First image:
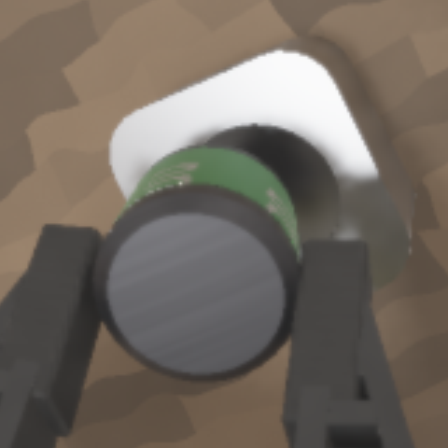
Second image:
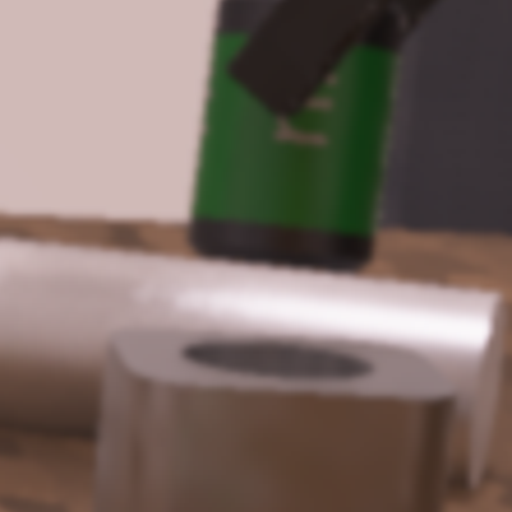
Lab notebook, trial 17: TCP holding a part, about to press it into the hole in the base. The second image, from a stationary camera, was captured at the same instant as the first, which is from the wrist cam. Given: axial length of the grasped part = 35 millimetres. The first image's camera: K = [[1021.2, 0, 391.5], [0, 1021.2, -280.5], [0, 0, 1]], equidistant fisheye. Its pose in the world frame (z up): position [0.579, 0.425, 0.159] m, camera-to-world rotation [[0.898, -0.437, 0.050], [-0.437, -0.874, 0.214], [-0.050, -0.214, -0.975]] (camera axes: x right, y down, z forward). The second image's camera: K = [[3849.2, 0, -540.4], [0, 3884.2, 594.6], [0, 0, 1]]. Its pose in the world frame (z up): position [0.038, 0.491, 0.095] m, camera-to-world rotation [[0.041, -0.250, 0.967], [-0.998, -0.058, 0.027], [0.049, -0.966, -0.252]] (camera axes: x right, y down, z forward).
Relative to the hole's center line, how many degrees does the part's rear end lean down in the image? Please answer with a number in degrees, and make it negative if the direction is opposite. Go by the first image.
-1
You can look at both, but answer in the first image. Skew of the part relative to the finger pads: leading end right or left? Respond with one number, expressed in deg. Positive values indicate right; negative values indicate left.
-9
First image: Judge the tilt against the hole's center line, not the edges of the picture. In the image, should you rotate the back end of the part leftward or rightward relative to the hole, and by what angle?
Leftward, 9°
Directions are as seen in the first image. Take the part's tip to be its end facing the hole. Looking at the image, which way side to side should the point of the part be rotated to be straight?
Right
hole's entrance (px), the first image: [260, 200]
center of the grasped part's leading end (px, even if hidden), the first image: [213, 219]
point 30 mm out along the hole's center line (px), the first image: [219, 256]
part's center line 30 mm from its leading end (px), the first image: [198, 282]
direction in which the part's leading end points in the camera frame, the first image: [-0.11, 0.23, 0.97]
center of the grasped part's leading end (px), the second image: [276, 267]
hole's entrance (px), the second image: [277, 360]
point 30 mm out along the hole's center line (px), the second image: [301, 128]
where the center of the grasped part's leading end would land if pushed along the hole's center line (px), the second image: [266, 365]
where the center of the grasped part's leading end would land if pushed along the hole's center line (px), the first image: [231, 198]
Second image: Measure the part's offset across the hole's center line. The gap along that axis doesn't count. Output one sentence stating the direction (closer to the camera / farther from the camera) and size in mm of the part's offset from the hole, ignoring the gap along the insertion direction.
The part is 4 mm closer to the camera.
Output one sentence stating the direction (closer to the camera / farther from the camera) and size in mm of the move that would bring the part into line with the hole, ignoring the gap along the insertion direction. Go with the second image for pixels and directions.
Move it 4 mm farther from the camera.
